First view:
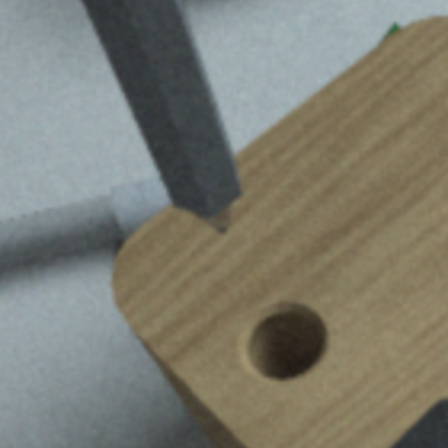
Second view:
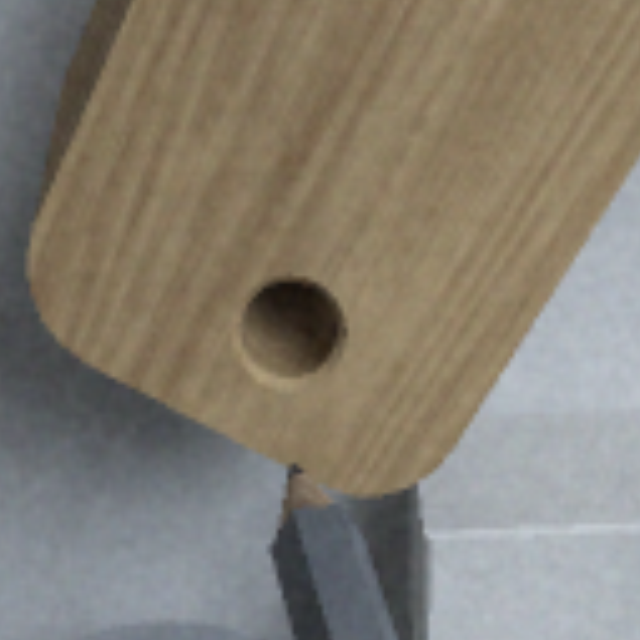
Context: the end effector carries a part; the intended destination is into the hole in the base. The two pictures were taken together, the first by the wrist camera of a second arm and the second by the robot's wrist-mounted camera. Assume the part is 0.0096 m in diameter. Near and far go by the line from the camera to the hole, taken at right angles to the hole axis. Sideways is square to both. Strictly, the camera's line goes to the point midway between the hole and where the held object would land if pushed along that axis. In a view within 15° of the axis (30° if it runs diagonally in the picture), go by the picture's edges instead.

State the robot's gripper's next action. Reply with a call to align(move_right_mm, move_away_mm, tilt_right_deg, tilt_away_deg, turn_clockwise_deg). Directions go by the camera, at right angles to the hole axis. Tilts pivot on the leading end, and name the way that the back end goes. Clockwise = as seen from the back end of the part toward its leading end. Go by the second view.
align(-0.1, -0.1, -9, -5, 0)
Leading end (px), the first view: (223, 230)
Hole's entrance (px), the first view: (283, 342)
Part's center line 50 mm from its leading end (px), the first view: (143, 25)
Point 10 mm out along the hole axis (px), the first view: (266, 310)
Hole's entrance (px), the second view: (288, 334)
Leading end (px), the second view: (293, 467)
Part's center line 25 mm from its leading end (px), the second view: (336, 608)
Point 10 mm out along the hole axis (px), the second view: (290, 372)
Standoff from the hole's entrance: 0.0322 m
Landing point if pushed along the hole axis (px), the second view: (289, 335)
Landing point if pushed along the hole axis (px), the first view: (283, 343)
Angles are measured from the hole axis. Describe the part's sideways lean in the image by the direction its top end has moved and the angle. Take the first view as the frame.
Right, 3°
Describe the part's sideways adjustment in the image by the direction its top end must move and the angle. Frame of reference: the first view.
Left, 3°
